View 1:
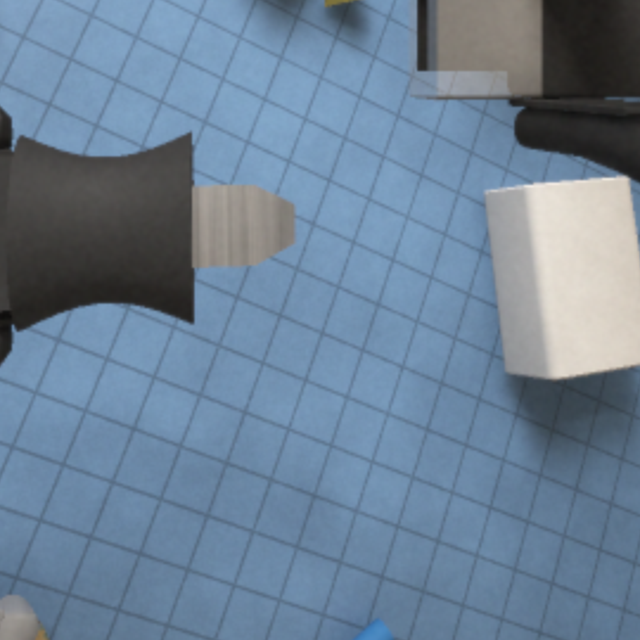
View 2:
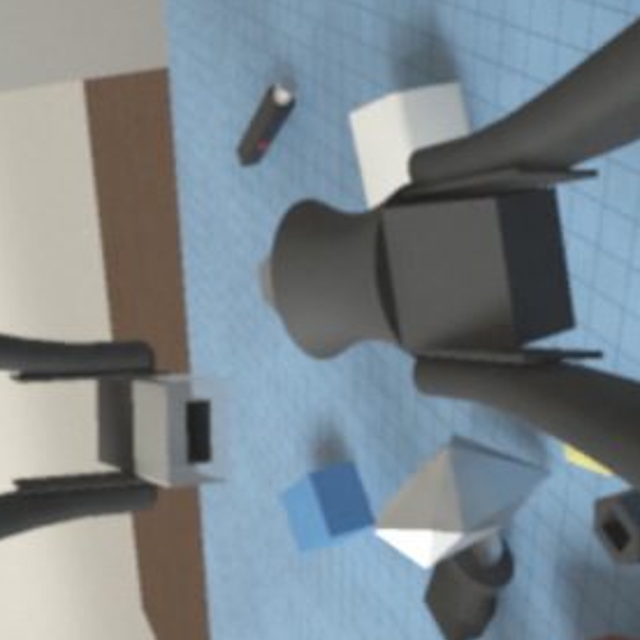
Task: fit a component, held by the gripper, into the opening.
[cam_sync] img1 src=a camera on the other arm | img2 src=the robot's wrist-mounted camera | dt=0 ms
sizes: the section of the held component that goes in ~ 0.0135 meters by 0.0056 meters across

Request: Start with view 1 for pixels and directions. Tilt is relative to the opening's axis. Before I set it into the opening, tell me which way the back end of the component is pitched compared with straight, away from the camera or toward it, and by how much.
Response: Away from the camera by 7.6°

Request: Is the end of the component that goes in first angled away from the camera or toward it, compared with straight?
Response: toward

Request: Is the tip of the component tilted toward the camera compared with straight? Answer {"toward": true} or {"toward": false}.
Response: {"toward": true}

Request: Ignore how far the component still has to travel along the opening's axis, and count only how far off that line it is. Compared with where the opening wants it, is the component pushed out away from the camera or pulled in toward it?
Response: Pushed out

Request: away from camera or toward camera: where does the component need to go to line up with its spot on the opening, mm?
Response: toward camera, 8.1 mm

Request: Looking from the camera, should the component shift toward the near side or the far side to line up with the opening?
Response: Near side

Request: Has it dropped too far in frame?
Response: Yes

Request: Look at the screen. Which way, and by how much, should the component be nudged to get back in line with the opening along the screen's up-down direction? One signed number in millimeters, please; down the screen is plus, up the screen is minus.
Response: -32.8 mm

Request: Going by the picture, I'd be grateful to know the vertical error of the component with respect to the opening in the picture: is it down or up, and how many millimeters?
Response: Down, 32.8 mm
